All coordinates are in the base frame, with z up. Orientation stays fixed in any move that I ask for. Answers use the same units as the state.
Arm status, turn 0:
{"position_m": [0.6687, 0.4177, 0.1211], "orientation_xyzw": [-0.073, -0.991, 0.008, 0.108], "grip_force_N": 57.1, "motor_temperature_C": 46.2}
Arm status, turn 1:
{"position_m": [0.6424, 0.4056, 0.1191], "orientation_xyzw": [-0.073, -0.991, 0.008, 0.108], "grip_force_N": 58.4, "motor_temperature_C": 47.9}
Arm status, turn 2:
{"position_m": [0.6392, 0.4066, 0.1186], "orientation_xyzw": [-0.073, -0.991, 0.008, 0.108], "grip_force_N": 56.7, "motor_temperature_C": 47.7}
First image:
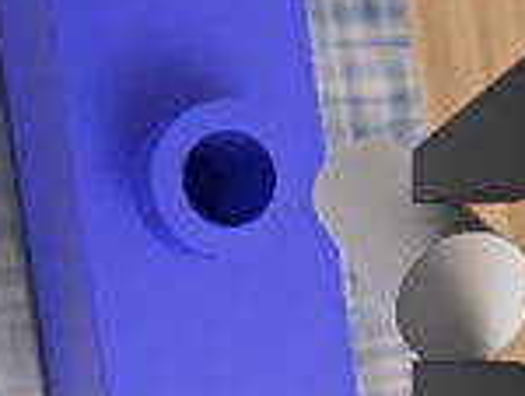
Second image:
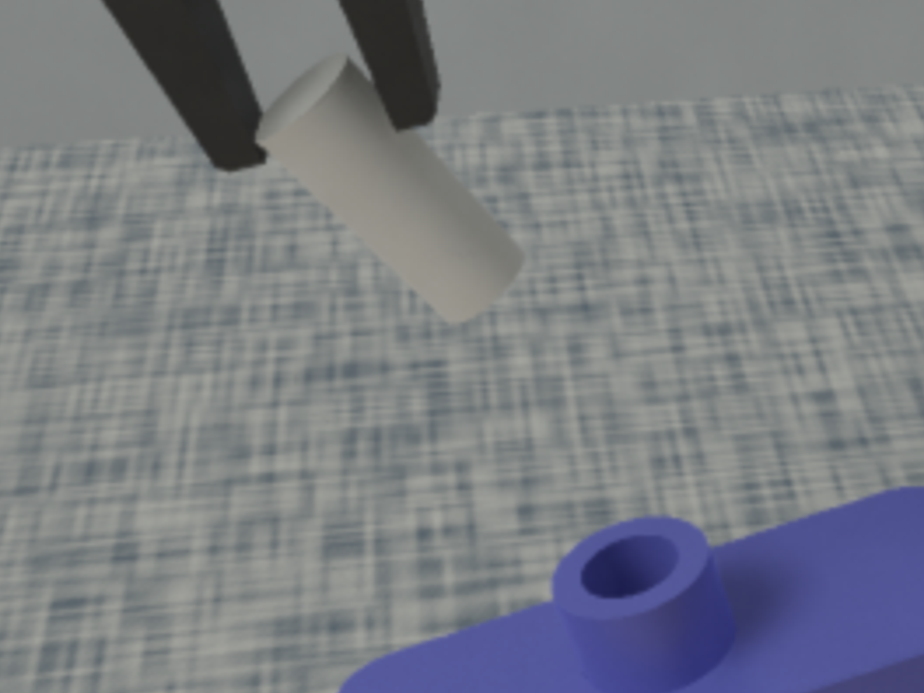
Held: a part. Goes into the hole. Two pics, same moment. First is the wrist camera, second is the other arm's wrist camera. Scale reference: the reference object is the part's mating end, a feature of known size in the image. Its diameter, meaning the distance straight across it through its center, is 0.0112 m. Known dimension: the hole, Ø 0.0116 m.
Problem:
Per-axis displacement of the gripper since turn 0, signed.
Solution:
[-0.0295, -0.0111, -0.0025]
